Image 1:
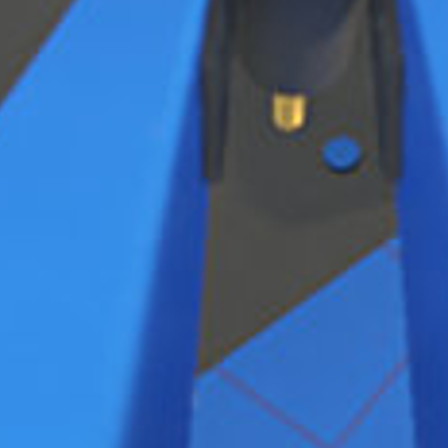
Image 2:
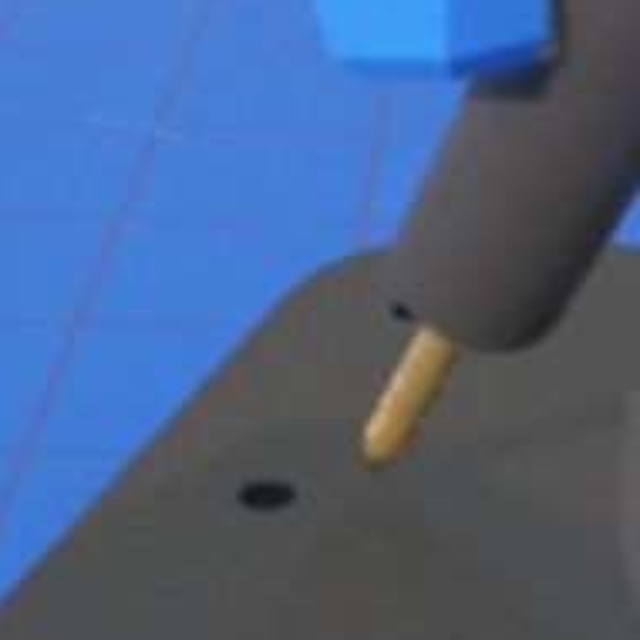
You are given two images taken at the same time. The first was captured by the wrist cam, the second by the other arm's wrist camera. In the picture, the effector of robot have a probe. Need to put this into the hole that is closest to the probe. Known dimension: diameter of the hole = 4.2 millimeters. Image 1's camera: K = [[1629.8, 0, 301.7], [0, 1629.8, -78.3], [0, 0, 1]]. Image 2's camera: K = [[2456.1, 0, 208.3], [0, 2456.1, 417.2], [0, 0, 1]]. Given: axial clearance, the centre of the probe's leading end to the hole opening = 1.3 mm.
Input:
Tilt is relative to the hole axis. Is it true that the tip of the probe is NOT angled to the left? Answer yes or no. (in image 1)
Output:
no

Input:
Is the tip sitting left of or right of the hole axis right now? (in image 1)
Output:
Left

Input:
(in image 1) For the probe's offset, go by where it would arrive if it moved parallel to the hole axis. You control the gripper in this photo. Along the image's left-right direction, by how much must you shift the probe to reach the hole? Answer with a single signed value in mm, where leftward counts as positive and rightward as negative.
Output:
-6 mm

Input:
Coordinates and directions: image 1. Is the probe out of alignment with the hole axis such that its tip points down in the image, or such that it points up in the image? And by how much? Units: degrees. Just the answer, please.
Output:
34° down

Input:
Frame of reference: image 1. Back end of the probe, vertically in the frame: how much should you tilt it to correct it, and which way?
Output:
34°, down

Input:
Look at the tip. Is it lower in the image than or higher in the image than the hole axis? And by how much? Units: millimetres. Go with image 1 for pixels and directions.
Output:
3 mm higher

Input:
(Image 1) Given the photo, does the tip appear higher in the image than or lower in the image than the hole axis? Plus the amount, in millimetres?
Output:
3 mm higher

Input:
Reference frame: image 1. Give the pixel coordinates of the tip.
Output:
x=287, y=129

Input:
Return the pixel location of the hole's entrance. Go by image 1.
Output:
x=342, y=155

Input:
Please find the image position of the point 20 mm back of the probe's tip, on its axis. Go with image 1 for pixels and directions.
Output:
x=292, y=62

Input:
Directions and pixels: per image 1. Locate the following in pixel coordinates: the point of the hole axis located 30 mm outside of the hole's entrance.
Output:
x=352, y=234

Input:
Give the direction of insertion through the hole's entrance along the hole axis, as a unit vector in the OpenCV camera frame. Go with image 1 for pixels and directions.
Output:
[-0.01, -0.11, 0.99]

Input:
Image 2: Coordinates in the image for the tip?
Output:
x=368, y=474

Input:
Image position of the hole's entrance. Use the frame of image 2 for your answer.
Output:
x=266, y=495

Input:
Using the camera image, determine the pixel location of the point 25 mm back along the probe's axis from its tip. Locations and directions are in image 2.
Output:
x=478, y=274

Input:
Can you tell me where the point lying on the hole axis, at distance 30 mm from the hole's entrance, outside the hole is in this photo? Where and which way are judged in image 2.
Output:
x=252, y=93

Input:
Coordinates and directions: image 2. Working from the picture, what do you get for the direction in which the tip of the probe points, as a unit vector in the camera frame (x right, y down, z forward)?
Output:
[-0.22, 0.51, 0.83]

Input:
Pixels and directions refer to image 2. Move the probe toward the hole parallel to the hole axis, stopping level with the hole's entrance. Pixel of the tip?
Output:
x=368, y=490

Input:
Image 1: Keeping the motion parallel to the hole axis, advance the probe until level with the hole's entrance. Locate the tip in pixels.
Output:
x=287, y=126

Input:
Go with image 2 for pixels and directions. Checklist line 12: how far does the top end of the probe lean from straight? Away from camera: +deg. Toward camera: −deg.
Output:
-30°
